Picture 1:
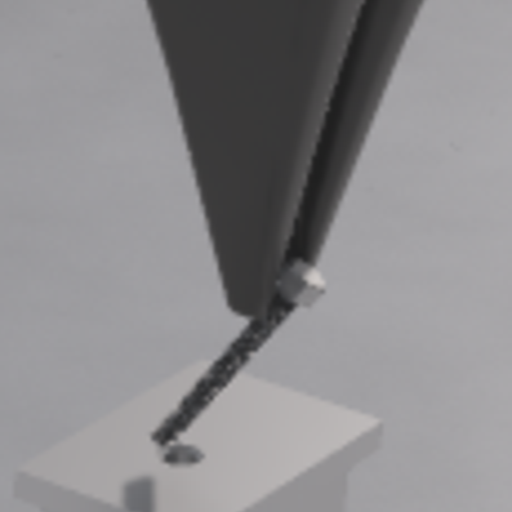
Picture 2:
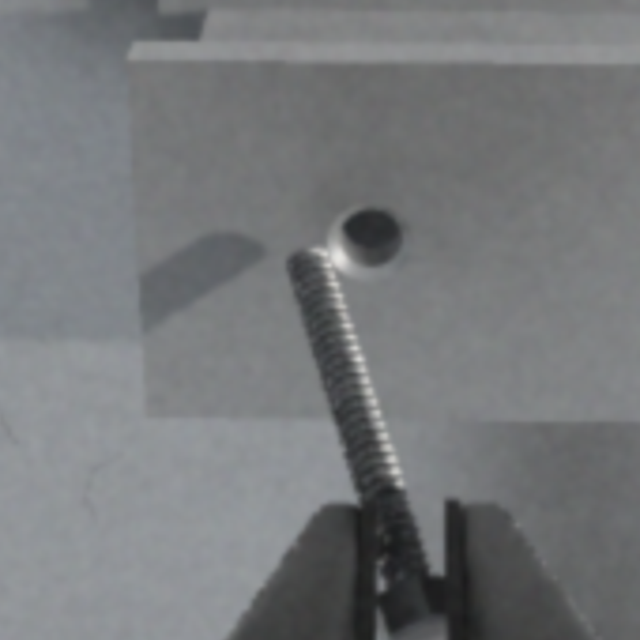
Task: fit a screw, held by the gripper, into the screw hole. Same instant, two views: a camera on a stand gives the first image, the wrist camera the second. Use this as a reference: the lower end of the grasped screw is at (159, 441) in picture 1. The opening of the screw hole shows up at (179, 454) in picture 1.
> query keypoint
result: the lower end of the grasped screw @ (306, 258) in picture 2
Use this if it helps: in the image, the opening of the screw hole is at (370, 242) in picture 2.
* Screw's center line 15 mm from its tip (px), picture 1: (242, 348)
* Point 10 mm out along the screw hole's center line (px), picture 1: (185, 375)
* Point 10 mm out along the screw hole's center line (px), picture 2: (367, 312)
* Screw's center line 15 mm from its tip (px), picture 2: (371, 461)
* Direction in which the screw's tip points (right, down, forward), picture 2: [-0.28, -0.80, 0.53]
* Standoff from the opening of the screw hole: 3.1 mm
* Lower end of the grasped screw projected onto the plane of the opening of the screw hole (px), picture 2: (309, 237)
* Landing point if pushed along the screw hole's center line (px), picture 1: (157, 465)
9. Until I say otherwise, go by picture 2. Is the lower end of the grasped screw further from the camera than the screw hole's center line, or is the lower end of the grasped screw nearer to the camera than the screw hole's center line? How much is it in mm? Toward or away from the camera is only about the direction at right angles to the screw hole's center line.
0.0 mm
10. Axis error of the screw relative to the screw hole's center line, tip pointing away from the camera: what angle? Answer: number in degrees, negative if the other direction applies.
-30
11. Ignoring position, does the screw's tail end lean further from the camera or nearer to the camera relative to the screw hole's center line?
Further
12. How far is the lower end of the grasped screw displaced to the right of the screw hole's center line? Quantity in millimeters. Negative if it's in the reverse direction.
-4.0
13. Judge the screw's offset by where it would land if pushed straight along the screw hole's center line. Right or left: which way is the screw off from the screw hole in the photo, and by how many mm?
Left, 4.0 mm
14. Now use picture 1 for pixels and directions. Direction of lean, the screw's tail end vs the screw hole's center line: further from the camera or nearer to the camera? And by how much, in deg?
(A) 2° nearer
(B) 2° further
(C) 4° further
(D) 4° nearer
A
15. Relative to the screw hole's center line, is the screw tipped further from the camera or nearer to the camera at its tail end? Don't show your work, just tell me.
Nearer
